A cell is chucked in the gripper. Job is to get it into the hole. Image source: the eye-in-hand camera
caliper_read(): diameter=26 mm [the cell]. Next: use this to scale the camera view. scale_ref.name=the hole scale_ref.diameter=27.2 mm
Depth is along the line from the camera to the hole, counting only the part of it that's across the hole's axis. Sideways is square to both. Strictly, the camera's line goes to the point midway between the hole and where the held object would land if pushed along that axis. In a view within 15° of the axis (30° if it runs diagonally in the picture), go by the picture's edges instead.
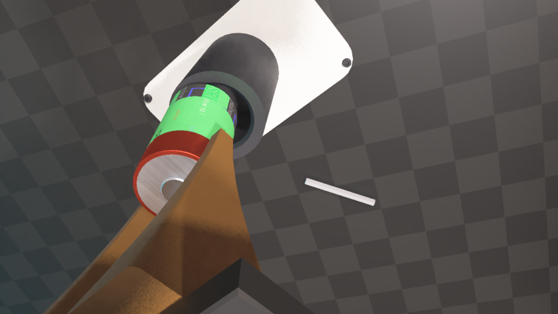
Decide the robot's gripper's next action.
Swing the cell's back end 5° to the left, pivoting on its tip. Move the cell 5 mm to the right and 1 mm away from the viewer. Then guide it straight in.
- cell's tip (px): (203, 114)
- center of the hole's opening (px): (216, 118)
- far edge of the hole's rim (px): (202, 143)
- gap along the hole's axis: 5 mm
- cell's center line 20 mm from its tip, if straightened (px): (190, 138)
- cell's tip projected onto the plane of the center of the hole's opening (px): (206, 109)
